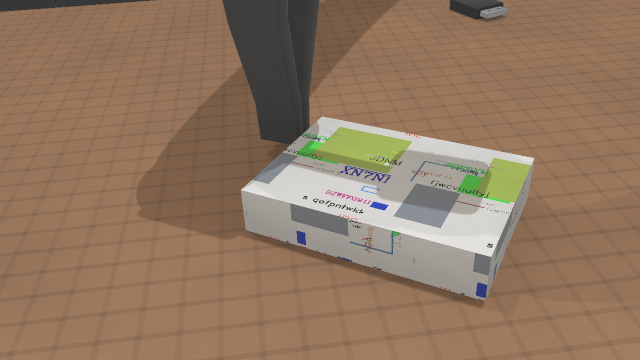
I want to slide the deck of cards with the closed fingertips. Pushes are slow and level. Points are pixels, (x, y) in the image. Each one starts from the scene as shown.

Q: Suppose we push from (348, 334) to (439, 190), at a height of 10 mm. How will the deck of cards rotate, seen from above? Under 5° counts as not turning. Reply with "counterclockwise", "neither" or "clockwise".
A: counterclockwise

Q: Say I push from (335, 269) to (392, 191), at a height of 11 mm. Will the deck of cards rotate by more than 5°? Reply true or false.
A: false

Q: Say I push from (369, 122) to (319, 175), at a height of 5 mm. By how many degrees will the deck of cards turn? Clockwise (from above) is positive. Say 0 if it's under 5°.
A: -26

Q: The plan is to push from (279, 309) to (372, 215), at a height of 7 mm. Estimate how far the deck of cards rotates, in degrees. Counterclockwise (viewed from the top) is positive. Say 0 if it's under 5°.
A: 0

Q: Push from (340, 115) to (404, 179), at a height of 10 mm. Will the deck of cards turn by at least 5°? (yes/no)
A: no

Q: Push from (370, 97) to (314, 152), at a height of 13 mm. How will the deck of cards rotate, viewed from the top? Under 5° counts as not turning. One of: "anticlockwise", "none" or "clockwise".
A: anticlockwise

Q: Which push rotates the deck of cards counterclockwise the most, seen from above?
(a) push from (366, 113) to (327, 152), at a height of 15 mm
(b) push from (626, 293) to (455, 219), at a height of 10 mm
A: (a)
